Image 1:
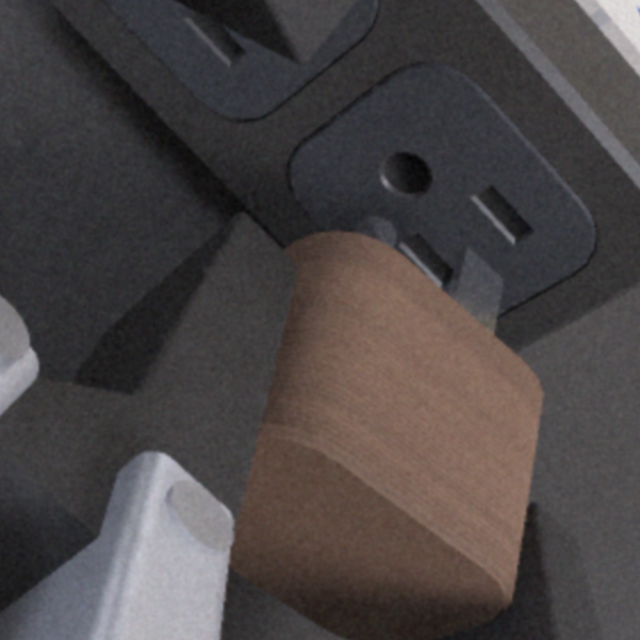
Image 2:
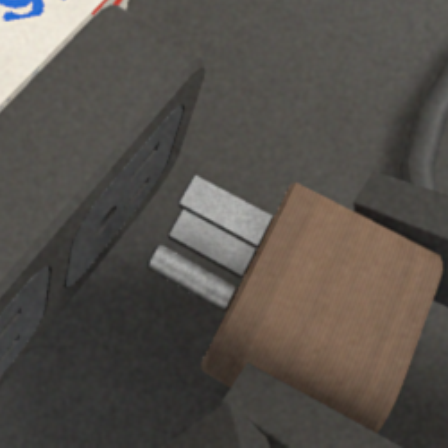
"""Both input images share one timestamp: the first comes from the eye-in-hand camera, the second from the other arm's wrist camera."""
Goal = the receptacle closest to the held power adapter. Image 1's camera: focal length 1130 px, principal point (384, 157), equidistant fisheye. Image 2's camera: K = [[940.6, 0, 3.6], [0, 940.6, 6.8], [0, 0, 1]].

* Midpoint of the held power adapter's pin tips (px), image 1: (412, 261)
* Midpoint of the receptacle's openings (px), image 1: (437, 209)
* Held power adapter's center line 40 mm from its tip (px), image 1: (332, 542)
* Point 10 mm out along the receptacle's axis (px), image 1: (415, 256)
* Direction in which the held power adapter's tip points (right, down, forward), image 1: [0.20, -0.59, 0.78]
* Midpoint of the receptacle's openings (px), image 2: (124, 198)
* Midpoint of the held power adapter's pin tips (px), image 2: (166, 228)
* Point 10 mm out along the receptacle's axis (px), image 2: (171, 231)
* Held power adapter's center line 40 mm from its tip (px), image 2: (387, 351)
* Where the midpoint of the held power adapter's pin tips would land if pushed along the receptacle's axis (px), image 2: (125, 199)
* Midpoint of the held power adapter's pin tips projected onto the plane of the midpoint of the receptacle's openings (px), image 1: (432, 219)
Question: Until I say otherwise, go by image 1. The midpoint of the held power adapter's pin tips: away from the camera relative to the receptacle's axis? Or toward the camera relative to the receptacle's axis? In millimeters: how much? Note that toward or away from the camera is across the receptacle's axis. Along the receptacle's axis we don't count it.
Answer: Away, 1.8 mm
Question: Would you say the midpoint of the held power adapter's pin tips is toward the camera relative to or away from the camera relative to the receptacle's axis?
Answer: Away
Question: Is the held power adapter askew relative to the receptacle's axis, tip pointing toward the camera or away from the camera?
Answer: Toward
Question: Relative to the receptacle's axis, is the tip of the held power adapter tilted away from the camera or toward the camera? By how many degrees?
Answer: Toward, 3°
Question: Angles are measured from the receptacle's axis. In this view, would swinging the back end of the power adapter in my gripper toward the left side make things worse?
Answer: No
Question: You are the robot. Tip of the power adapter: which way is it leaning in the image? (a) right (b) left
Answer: b
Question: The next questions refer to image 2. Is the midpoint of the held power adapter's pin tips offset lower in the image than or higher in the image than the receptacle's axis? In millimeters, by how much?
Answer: 0.0 mm
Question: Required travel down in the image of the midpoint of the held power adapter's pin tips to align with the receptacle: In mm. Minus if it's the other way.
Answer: 0.0
